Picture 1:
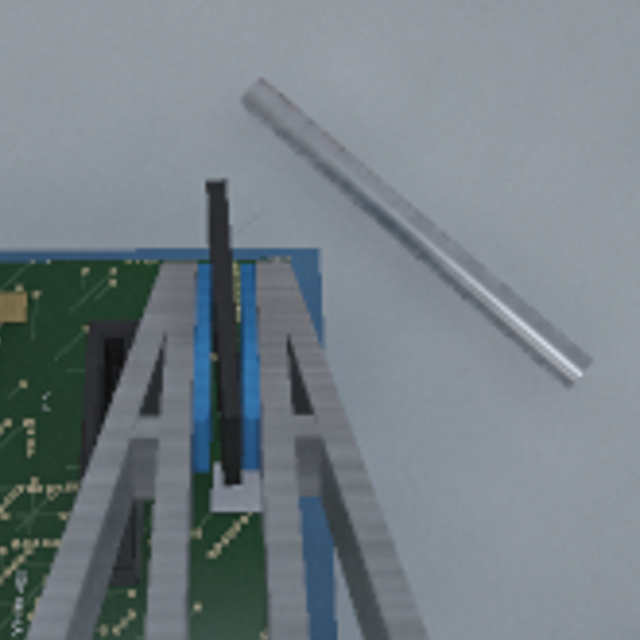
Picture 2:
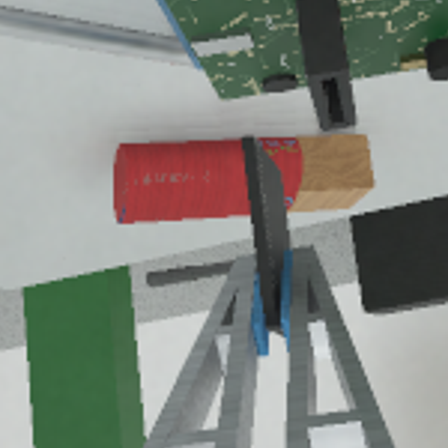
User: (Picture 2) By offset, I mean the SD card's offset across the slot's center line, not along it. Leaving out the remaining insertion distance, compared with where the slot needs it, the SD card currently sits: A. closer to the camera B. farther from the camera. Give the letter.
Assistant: B

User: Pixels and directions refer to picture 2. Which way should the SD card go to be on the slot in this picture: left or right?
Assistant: right

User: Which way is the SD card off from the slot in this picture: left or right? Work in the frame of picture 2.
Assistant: left
